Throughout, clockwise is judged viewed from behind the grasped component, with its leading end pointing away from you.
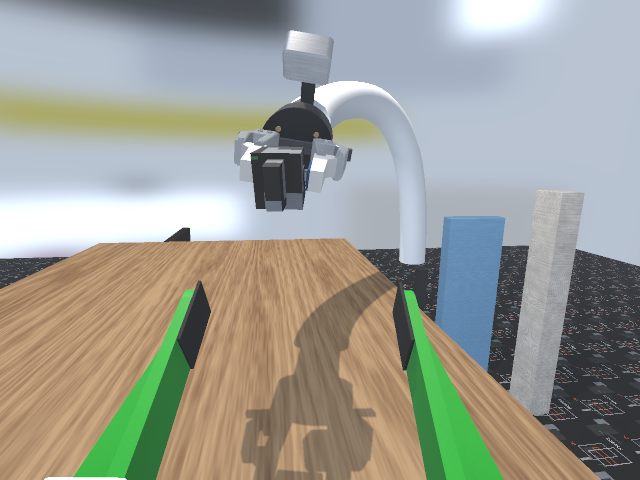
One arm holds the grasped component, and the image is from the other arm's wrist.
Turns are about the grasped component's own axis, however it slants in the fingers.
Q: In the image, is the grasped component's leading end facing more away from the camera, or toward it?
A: toward

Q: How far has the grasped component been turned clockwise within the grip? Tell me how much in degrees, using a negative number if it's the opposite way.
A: 9
